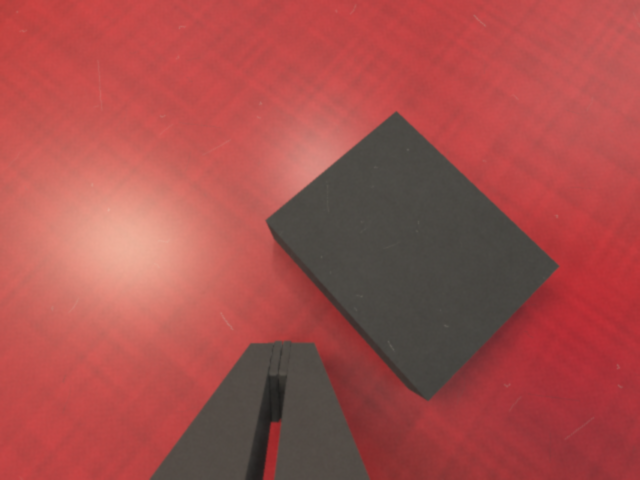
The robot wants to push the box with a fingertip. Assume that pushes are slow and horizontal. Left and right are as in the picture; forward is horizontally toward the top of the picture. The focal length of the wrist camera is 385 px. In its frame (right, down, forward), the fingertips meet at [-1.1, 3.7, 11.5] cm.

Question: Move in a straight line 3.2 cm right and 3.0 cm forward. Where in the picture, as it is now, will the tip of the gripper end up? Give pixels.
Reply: [385, 263]

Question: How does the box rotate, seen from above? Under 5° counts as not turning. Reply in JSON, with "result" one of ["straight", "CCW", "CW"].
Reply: {"result": "straight"}

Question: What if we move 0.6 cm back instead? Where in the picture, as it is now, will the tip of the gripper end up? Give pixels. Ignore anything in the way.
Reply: [283, 385]
